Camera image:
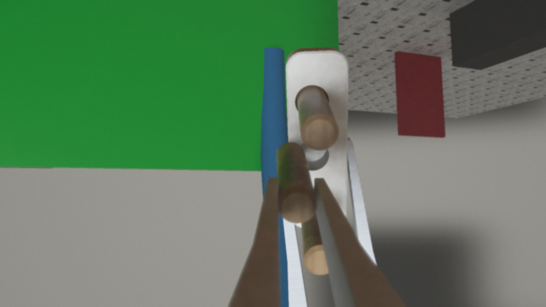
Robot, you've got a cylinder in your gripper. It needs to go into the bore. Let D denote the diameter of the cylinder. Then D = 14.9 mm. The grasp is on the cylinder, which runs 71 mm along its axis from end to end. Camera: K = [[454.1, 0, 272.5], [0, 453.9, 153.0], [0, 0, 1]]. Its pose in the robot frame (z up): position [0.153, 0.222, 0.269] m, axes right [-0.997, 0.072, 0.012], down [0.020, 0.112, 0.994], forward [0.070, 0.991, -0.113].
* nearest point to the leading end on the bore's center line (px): (312, 155)
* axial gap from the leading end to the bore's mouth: 0.05 cm
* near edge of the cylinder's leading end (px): (289, 144)
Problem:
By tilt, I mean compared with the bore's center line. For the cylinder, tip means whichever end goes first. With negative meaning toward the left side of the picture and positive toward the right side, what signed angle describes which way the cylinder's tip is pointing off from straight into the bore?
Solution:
-2°
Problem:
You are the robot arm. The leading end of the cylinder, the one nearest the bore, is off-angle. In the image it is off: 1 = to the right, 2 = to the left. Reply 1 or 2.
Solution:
2
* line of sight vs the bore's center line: 20°
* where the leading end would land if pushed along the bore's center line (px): (290, 154)
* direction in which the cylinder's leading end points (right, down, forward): [0.00, -0.27, 0.96]
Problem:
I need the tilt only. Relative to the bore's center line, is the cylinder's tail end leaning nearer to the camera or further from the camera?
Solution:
nearer
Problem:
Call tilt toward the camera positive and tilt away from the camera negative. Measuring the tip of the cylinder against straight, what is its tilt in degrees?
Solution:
-3°
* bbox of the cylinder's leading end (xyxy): [279, 144, 301, 165]
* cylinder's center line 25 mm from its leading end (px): (292, 169)
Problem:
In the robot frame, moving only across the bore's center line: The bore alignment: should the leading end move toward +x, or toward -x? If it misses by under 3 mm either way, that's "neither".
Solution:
-x
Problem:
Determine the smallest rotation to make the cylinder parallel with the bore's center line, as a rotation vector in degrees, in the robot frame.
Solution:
[-3, 1, 1]
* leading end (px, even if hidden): (290, 155)
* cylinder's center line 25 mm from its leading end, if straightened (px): (291, 172)
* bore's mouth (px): (312, 155)
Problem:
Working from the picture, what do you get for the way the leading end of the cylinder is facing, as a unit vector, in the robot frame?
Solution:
[0.06, 0.92, -0.38]
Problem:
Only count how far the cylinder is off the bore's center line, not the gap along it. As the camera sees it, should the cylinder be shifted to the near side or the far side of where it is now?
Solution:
the far side
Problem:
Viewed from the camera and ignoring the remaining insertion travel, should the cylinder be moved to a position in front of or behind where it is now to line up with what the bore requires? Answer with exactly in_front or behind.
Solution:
behind
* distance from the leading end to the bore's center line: 1.16 cm
